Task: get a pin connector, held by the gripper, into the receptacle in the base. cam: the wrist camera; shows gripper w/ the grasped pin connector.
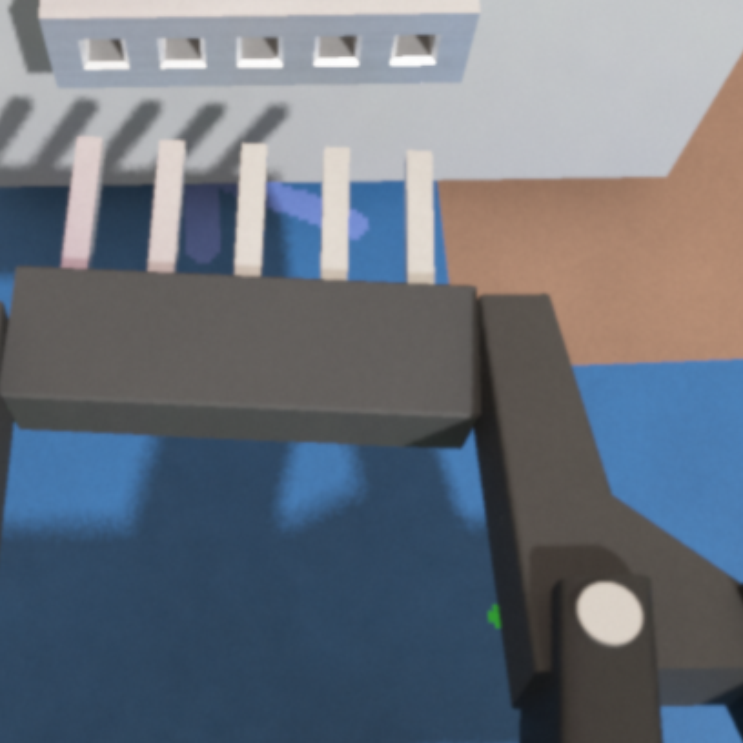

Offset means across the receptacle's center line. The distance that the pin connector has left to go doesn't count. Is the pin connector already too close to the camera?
Yes
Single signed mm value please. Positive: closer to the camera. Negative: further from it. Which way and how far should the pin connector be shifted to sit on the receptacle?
-1
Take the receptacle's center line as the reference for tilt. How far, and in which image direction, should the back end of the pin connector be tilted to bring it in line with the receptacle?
4° to the right
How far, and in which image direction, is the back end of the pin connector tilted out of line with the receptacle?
4° to the left
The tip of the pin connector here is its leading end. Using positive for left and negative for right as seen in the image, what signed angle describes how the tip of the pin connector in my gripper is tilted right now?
-4°
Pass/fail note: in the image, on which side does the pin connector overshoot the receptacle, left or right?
Left
